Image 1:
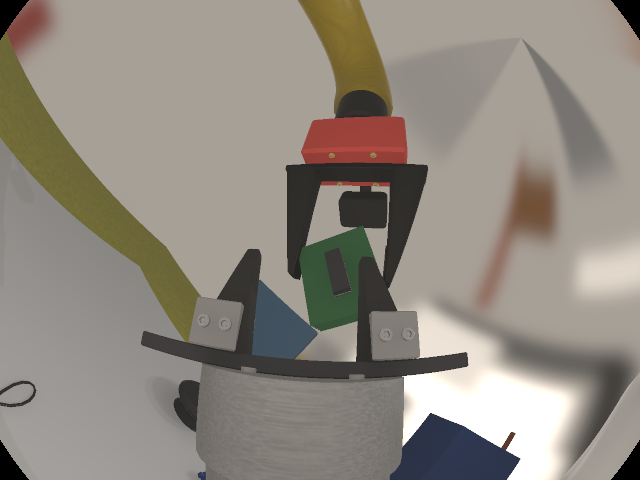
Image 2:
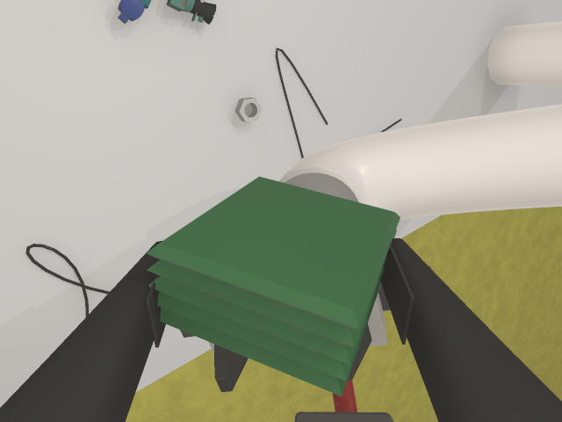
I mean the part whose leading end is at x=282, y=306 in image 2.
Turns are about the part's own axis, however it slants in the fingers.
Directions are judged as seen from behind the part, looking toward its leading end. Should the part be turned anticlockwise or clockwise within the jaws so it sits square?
anticlockwise

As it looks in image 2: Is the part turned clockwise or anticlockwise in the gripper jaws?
clockwise

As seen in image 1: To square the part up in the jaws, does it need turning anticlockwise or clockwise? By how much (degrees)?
clockwise, 23.2°

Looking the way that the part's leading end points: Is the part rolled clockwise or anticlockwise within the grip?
clockwise
